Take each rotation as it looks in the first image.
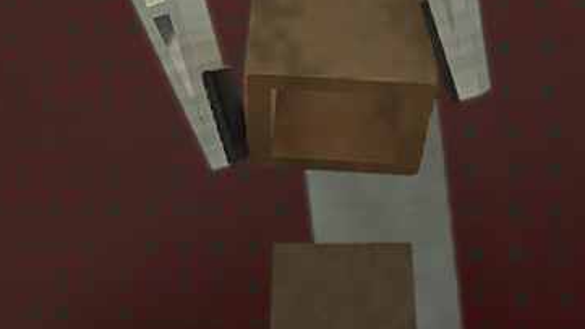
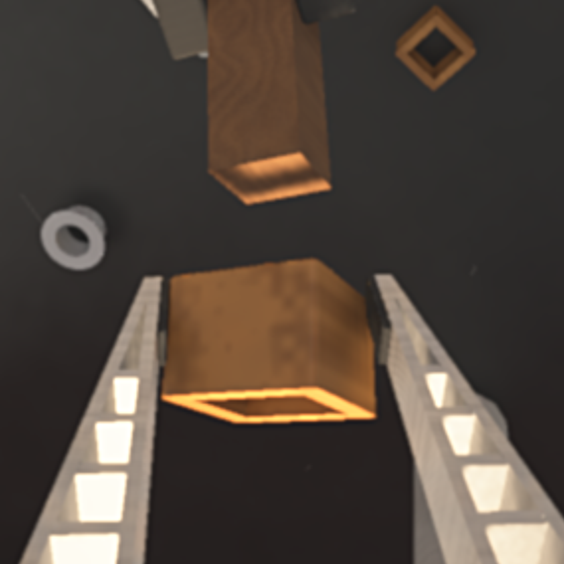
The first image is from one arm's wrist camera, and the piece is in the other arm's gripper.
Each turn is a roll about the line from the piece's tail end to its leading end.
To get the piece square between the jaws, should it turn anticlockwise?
Yes

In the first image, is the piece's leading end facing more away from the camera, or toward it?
Toward

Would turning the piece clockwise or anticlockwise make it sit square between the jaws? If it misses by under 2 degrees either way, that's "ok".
Anticlockwise
